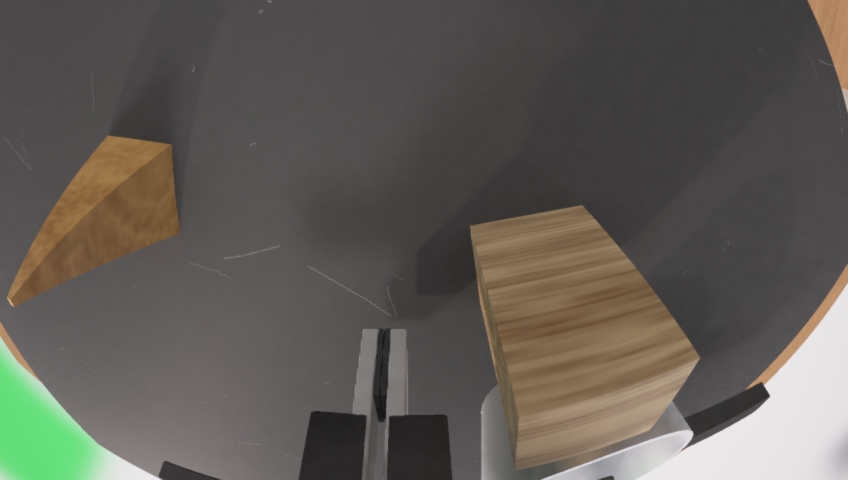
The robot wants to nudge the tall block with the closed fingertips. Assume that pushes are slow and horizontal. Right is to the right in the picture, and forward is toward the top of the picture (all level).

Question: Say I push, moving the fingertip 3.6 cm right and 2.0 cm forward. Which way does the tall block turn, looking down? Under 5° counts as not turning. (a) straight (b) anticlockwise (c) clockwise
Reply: a

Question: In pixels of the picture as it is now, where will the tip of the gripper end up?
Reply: [498, 301]

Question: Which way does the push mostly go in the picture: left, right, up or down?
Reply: right
